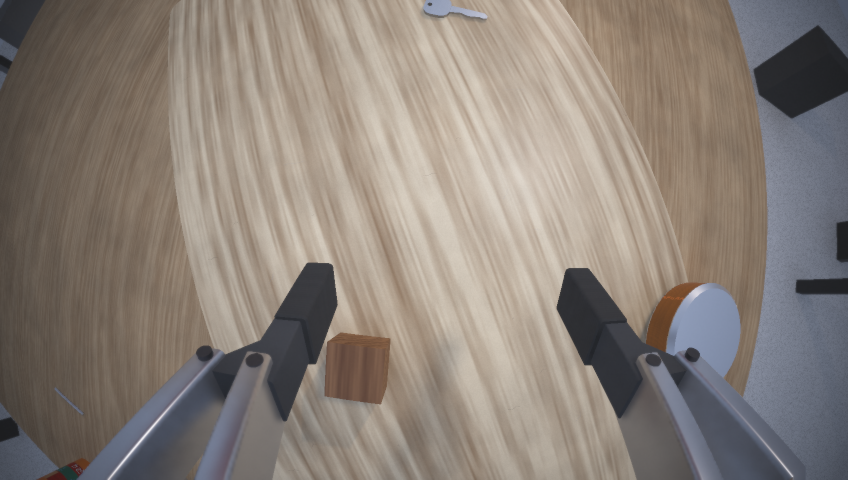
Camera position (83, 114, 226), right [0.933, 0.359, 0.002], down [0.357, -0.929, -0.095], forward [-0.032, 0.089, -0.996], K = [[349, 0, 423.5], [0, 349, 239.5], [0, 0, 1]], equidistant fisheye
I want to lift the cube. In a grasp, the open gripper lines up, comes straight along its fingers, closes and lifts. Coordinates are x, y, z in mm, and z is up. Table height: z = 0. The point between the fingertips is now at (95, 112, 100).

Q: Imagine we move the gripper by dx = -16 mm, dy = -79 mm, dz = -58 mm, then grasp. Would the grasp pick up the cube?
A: No
